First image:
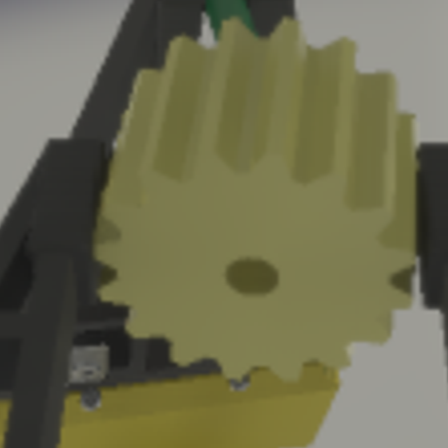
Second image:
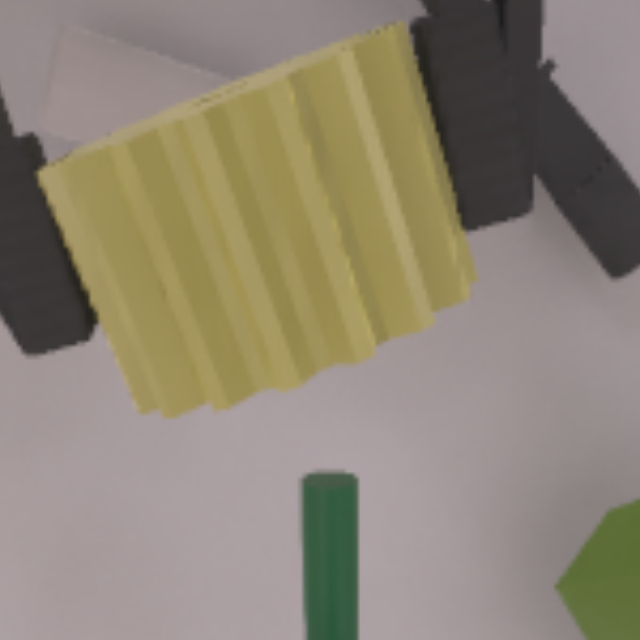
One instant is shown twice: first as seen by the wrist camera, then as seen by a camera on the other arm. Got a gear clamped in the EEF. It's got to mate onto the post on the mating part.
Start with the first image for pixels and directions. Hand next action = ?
Tilt the gear's rear end 18 deg to the right and 6 deg further from the camera, pivoting on its leading end. Shift the gear 5.8 mm further from the camera. Then guide it straight on.
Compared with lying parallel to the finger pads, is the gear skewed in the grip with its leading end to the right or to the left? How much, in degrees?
right, 5 deg
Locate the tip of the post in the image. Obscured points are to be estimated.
[261, 108]
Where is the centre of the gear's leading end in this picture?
[270, 140]
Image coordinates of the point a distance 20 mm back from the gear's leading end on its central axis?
[254, 256]
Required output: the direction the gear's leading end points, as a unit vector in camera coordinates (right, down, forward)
[0.08, -0.72, 0.69]
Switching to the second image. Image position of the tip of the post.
[328, 479]
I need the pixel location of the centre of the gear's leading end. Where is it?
[303, 340]
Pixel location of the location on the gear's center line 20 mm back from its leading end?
[229, 131]
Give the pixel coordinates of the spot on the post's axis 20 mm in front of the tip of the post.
[324, 270]
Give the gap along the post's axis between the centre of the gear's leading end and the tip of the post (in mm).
12.6 mm
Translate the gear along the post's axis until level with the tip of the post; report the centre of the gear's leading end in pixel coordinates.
[306, 464]
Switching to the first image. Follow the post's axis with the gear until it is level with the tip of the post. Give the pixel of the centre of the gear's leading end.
[247, 77]
